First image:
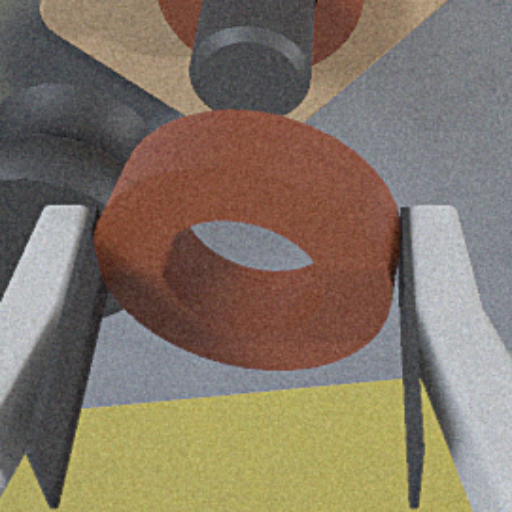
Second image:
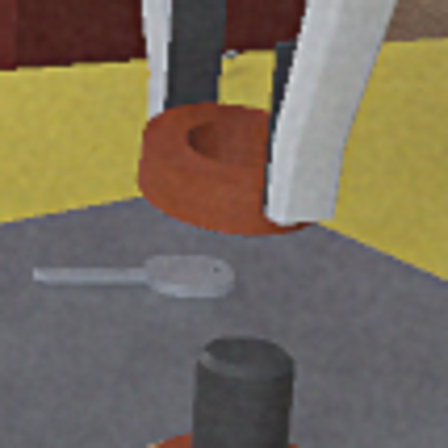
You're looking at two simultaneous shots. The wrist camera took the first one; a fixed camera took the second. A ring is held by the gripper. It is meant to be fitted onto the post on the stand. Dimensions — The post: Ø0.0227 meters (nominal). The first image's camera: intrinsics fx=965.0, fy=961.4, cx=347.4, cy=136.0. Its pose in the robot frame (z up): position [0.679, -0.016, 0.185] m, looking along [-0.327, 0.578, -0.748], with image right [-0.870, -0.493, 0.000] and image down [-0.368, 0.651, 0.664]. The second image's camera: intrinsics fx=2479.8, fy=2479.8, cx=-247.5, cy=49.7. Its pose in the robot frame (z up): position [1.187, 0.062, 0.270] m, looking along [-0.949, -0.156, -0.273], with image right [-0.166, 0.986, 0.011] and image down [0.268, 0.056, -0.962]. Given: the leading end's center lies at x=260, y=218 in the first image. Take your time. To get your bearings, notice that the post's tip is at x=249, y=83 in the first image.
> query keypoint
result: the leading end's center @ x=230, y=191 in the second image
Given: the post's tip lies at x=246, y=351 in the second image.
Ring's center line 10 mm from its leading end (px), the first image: x=245, y=267
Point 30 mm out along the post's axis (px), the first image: x=235, y=199
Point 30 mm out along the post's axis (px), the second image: x=254, y=229
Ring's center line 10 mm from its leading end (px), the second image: x=236, y=152
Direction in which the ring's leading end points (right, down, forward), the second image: [-0.05, 0.91, 0.41]
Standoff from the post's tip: 38.1 mm
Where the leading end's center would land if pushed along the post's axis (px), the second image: x=220, y=345
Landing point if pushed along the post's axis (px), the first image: x=274, y=66

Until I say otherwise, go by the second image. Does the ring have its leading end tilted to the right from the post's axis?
No

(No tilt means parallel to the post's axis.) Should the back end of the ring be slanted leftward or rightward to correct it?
It should be slanted leftward.

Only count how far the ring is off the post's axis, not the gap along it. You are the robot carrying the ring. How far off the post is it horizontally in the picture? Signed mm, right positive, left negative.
-5.9 mm

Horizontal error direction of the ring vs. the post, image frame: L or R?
L

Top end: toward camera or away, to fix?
away

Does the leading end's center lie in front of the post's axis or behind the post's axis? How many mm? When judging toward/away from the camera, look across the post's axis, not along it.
2.0 mm behind

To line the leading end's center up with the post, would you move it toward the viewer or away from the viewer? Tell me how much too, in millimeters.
2.0 mm toward
